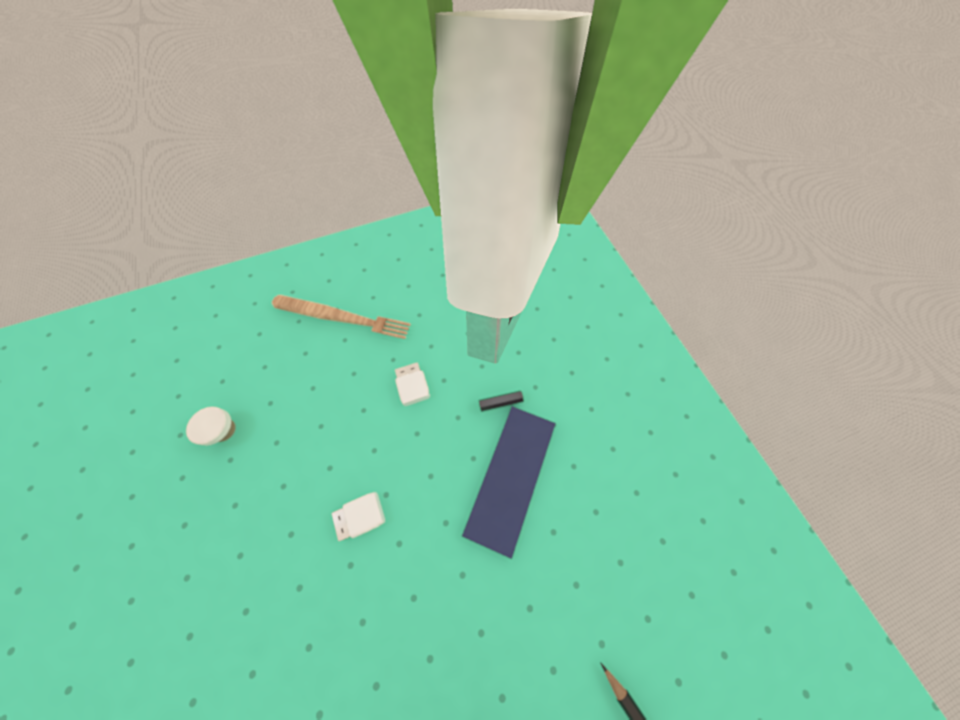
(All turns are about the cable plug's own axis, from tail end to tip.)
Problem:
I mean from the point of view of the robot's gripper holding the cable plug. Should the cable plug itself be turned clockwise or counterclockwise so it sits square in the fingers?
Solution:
counterclockwise

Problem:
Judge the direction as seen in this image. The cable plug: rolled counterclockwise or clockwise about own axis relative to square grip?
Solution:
clockwise

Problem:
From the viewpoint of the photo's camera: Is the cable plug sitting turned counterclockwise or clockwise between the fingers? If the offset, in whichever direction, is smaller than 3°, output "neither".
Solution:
clockwise

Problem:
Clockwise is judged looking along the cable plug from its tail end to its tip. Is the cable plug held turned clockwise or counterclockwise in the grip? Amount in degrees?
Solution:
clockwise, 16°
